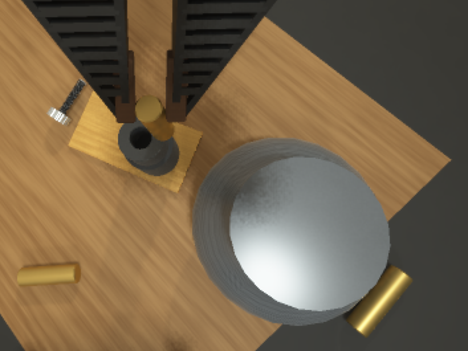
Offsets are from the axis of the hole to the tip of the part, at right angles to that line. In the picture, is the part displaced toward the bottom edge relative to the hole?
No
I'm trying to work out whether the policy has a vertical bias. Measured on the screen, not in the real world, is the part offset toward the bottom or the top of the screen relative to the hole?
Top
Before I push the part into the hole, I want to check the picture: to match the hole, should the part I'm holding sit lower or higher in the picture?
lower
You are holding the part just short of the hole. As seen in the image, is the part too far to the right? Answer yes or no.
Yes
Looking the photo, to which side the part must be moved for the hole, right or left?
Left
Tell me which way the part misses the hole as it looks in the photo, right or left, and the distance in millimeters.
Right, 11.2 millimeters
